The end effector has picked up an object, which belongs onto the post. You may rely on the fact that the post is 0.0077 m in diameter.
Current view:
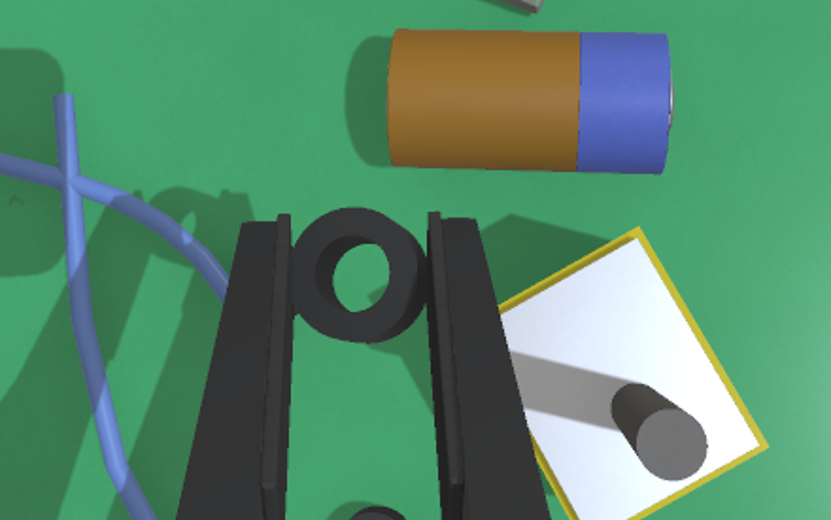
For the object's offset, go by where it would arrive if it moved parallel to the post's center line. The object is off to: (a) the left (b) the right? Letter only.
a
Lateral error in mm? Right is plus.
-33.4 mm
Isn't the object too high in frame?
Yes
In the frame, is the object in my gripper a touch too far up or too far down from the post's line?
up
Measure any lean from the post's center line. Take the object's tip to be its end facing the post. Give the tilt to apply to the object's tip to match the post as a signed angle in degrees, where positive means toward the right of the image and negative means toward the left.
-4°
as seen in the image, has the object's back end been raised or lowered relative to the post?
it's been raised.
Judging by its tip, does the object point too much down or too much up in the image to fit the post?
down
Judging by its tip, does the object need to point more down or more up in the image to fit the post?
up
